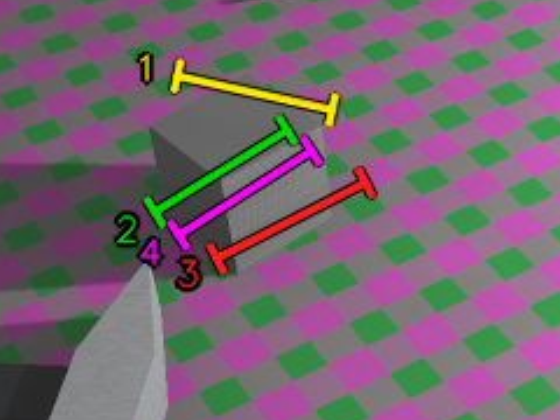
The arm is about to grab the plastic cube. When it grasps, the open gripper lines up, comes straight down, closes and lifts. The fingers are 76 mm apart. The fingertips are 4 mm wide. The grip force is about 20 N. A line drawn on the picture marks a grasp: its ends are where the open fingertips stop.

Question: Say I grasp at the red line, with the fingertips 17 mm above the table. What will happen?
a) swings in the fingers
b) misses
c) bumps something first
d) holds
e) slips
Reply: e
